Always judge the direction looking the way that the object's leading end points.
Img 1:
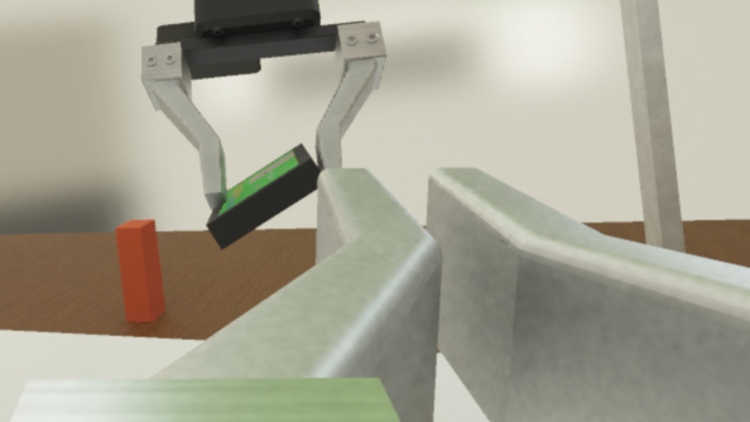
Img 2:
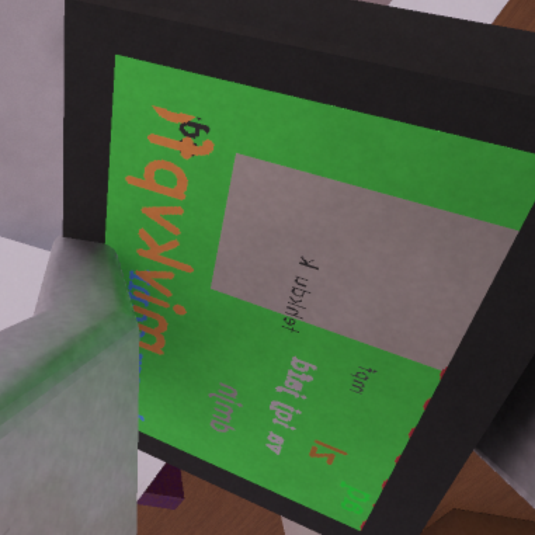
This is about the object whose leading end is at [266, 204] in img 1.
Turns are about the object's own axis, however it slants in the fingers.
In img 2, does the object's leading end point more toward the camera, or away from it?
away
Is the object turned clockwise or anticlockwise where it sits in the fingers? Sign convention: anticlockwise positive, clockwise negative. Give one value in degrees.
-28
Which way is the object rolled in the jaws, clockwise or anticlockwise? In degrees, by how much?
28° clockwise
